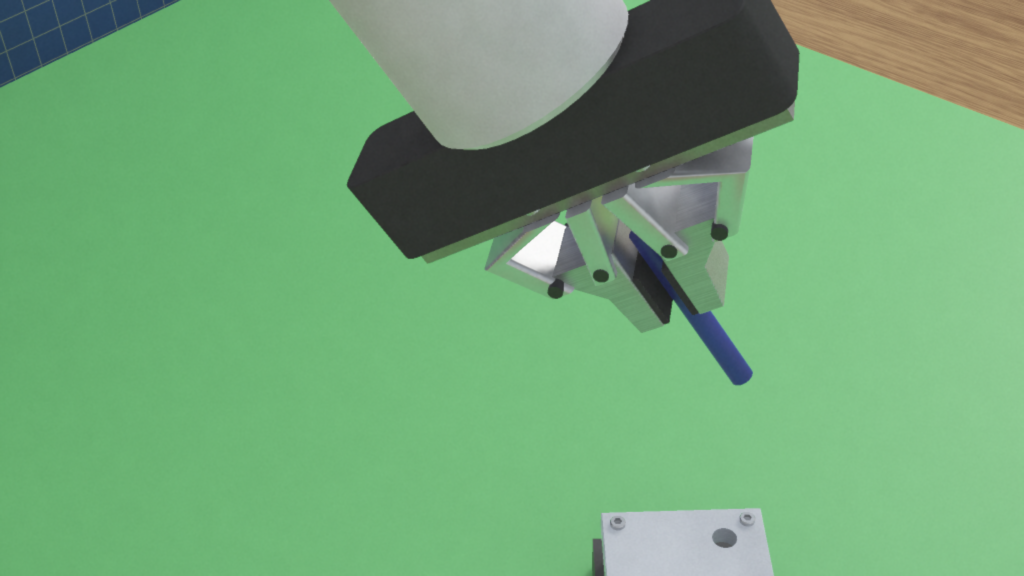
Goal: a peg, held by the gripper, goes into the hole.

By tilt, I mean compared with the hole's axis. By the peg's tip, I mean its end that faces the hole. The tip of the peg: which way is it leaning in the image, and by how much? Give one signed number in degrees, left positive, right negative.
-31.5°
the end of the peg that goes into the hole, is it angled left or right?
right
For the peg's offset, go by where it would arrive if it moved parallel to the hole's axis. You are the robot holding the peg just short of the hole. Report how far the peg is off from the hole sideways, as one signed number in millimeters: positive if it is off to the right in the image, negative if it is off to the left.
-1 mm
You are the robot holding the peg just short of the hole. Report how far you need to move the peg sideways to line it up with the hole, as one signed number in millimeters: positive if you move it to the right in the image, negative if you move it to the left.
+1 mm
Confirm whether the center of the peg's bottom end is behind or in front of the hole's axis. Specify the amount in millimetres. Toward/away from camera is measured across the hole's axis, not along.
4 mm in front
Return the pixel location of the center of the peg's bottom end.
(742,376)
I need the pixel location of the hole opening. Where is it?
(724,537)
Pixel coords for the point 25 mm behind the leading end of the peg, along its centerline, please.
(702,320)
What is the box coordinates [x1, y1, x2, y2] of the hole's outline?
[712, 528, 737, 547]
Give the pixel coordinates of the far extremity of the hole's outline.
(725,528)
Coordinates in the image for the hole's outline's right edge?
(737,539)
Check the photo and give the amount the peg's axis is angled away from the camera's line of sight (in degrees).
51.8
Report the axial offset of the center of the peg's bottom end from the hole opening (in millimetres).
82
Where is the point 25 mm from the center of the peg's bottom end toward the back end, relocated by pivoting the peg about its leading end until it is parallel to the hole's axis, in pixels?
(749,315)
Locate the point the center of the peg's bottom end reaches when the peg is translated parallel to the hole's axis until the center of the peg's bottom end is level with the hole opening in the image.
(721,546)
